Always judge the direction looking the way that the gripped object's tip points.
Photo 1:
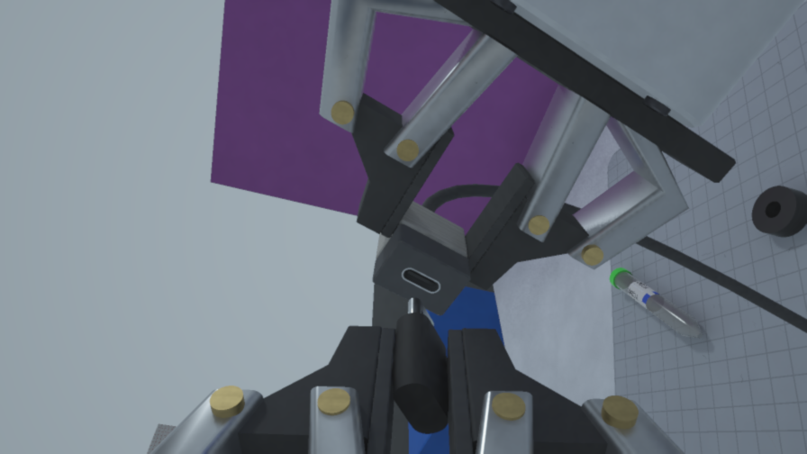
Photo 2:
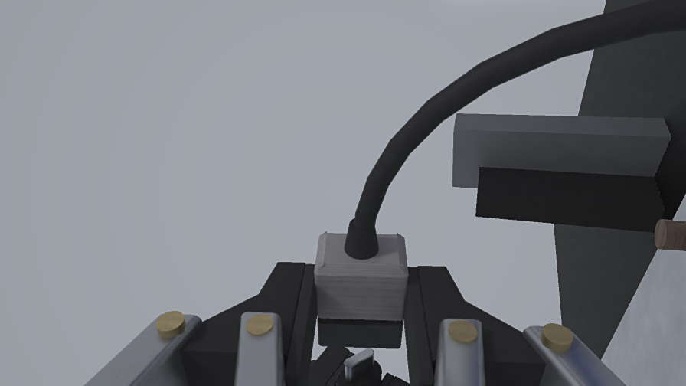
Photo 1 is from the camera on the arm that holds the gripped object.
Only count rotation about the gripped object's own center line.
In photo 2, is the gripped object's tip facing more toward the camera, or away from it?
toward

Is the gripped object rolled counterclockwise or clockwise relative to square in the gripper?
counterclockwise
